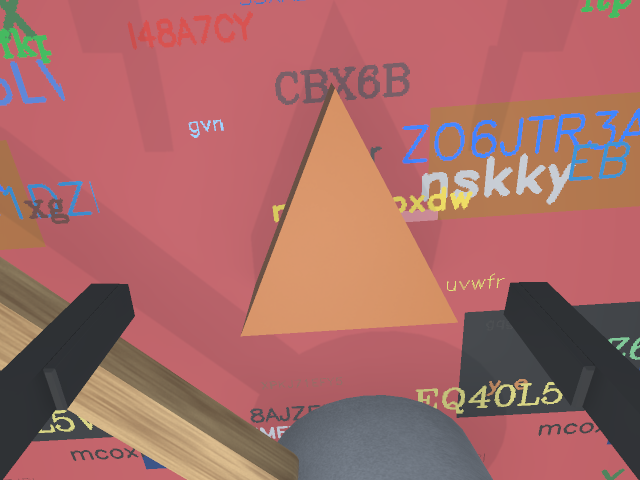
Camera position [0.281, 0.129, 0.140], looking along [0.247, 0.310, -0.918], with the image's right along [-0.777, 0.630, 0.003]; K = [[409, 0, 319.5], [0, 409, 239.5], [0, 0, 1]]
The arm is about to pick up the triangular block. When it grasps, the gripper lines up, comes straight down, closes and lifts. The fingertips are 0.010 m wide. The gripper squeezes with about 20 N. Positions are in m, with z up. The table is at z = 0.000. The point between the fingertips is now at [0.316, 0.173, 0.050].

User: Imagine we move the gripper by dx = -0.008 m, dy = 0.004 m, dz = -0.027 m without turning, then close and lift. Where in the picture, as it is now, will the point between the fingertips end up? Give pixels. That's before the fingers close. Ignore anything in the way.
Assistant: [346, 246]

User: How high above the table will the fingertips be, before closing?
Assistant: 0.022 m

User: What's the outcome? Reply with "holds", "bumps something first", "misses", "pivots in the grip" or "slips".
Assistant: holds
